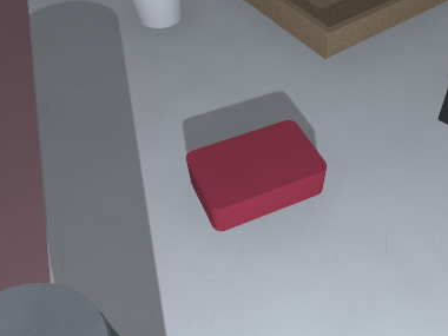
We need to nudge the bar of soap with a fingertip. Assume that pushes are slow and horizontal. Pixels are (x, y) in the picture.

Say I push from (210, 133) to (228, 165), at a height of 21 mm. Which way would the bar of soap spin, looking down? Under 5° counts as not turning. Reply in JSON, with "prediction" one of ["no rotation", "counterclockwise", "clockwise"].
{"prediction": "counterclockwise"}

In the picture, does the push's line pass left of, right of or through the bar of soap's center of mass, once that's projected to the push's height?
Left of it

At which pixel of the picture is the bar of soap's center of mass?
(256, 173)

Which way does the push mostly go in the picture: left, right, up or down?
down
